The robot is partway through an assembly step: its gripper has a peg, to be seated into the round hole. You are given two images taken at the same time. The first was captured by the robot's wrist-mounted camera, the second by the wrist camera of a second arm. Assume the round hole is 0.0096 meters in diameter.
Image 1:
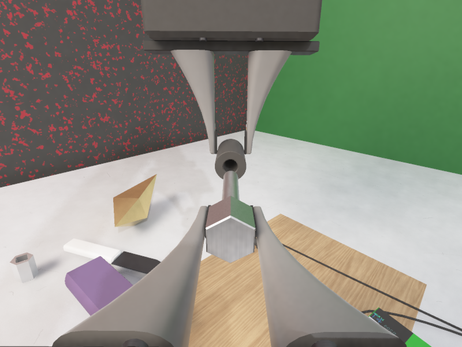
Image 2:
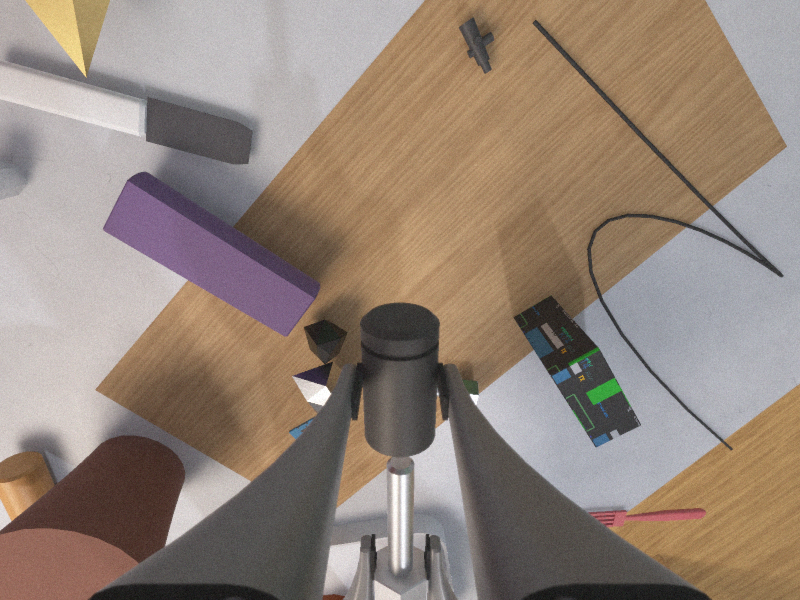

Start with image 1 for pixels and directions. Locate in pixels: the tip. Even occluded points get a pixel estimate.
[230, 176]

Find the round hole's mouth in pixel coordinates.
[230, 166]

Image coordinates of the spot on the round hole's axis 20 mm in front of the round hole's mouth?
[230, 177]

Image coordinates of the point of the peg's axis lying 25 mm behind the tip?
[230, 194]

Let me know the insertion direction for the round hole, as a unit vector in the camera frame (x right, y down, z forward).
[0.00, -0.35, 0.94]

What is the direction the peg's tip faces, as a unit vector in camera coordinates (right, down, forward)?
[0.00, -0.35, 0.94]

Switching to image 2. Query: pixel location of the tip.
[400, 461]

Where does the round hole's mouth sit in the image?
[400, 432]

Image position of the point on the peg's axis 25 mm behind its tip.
[400, 517]

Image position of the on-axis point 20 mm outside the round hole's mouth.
[400, 482]

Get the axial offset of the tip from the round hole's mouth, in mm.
13.5

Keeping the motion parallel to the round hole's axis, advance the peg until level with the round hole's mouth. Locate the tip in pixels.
[400, 427]

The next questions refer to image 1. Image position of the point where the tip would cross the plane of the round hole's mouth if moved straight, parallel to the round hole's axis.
[230, 169]

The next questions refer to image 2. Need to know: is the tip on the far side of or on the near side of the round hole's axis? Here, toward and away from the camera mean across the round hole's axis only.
Far side

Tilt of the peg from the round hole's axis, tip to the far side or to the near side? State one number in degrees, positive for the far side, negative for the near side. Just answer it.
0

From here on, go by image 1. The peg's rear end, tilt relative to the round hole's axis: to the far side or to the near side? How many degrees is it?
0°
